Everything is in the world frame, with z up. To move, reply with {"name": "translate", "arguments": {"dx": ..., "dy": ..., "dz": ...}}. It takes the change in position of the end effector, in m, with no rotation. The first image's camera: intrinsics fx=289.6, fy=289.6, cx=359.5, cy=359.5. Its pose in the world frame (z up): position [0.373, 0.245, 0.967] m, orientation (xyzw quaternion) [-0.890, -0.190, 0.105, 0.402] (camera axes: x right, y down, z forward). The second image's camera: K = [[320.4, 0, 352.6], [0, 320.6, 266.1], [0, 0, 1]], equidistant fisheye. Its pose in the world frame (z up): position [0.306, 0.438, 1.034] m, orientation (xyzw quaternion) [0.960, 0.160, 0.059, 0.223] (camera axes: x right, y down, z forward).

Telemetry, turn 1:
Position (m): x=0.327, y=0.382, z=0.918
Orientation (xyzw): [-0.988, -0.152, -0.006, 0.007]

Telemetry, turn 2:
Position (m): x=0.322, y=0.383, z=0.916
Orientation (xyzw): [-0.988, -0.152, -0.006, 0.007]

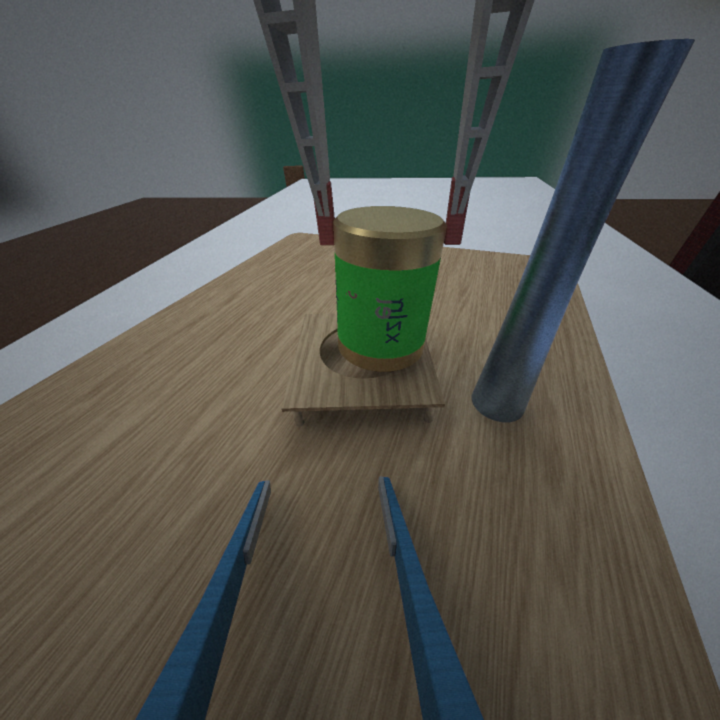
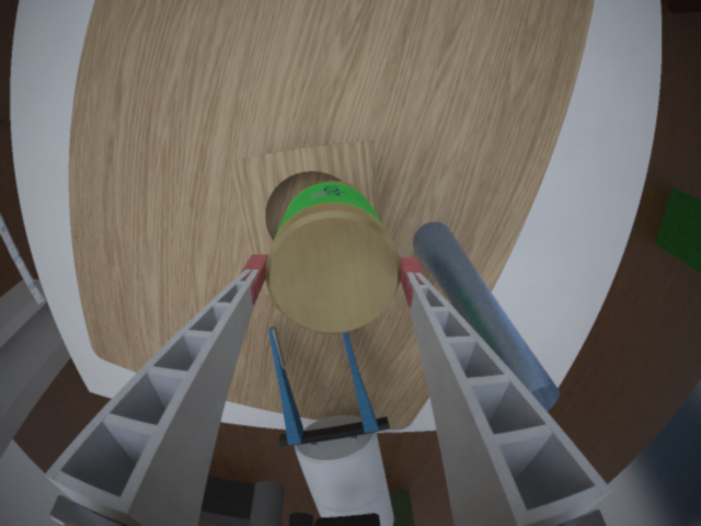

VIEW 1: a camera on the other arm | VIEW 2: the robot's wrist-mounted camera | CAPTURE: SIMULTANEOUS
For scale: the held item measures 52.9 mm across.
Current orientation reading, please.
[-0.988, -0.152, -0.006, 0.007]

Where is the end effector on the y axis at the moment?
0.383 m

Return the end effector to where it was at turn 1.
{"name": "translate", "arguments": {"dx": 0.005, "dy": -0.001, "dz": 0.002}}
